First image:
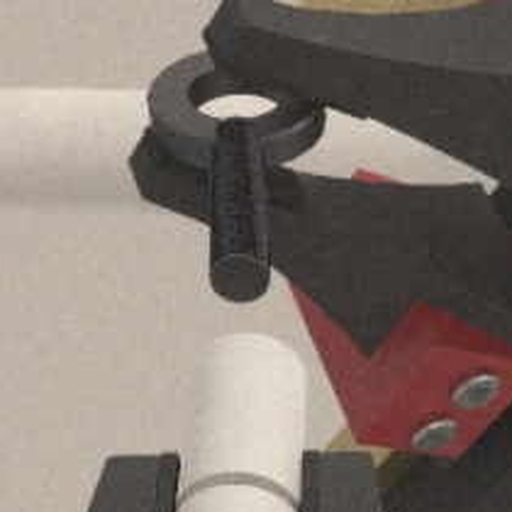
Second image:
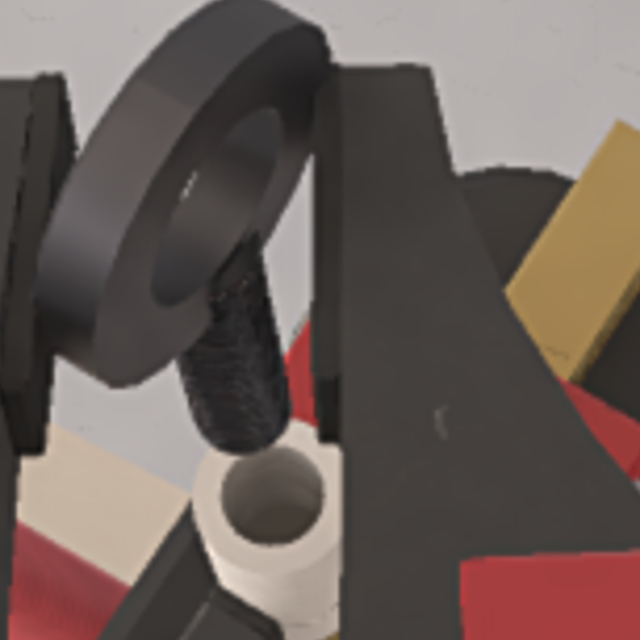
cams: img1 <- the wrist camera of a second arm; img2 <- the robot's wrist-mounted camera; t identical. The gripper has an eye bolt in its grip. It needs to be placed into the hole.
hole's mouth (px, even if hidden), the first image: [249, 378]
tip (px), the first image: [240, 280]
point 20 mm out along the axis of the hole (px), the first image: [260, 231]
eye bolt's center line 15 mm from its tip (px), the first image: [238, 172]
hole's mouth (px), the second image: [272, 495]
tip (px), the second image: [243, 411]
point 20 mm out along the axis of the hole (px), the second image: [247, 393]
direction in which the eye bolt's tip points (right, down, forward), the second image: [-0.01, 0.40, 0.92]
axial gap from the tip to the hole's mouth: 10.2 mm
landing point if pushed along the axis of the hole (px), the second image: [256, 461]
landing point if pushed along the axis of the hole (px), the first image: [233, 359]

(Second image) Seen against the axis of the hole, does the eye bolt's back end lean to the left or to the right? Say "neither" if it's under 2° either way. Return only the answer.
neither

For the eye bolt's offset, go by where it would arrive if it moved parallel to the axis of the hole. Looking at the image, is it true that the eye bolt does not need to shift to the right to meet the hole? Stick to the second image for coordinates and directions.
No

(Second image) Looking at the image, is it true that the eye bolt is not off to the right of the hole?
Yes

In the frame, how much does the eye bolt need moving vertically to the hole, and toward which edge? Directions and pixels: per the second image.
1.8 mm, toward the bottom edge

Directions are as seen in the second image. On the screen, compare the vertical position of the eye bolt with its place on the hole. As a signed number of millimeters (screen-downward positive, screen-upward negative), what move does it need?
+1.8 mm

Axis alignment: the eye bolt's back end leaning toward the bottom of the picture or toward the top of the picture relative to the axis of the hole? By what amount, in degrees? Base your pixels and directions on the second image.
5° up

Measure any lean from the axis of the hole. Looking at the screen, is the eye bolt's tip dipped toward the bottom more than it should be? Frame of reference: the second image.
Yes
